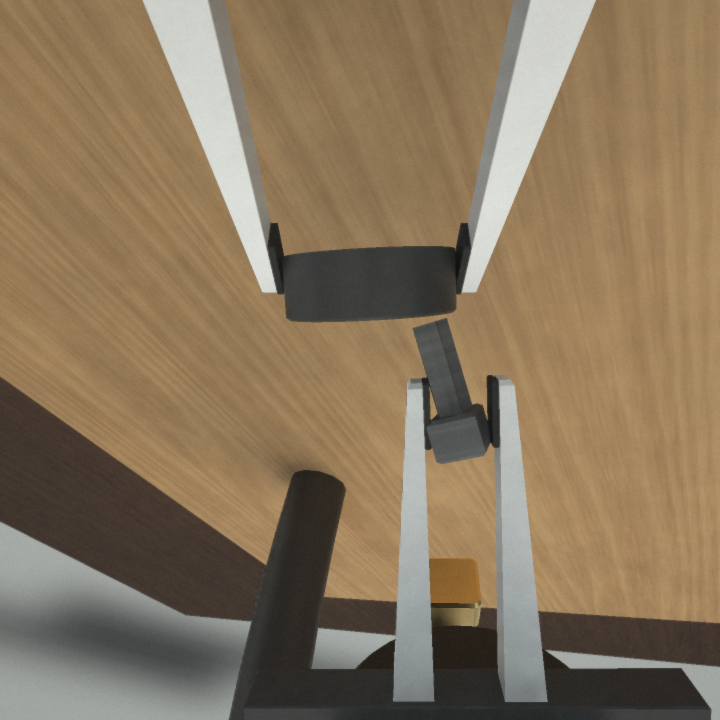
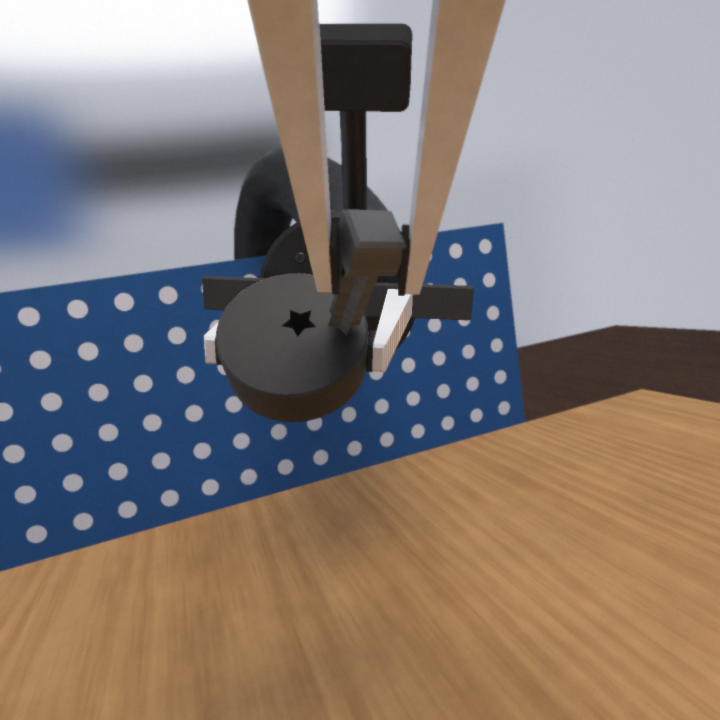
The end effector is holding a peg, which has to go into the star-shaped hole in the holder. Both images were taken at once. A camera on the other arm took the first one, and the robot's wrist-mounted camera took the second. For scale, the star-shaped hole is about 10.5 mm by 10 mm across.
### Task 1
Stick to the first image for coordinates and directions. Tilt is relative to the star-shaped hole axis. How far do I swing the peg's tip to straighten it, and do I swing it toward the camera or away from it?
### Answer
5°, toward the camera

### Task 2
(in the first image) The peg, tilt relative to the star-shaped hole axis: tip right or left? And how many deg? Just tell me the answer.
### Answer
14 degrees left

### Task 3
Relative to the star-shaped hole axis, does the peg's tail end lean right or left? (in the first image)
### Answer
right

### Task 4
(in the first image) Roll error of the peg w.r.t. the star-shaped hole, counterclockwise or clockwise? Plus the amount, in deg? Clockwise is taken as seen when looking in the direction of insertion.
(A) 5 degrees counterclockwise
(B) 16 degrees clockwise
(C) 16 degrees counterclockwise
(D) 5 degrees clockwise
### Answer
C

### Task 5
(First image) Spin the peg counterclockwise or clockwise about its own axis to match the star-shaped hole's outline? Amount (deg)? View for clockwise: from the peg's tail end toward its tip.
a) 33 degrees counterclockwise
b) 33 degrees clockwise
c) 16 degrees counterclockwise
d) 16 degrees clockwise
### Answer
d

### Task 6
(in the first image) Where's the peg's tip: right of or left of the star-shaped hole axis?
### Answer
right

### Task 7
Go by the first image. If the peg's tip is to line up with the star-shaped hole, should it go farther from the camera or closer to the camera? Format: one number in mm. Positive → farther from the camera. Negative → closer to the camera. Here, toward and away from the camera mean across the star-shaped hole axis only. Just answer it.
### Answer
-1

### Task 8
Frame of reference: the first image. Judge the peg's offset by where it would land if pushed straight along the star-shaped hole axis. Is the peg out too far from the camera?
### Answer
Yes
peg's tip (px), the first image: (427, 323)
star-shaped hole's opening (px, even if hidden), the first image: (377, 315)
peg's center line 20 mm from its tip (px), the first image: (449, 396)
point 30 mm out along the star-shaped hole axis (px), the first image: (383, 427)
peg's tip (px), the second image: (342, 321)
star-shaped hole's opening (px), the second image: (299, 321)
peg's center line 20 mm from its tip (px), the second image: (359, 272)
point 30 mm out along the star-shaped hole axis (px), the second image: (287, 249)
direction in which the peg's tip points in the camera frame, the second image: [-0.26, 0.57, 0.78]
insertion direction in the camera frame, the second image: [-0.02, 0.53, 0.85]
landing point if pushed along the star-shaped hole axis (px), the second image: (342, 326)
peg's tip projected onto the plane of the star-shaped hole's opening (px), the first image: (427, 312)
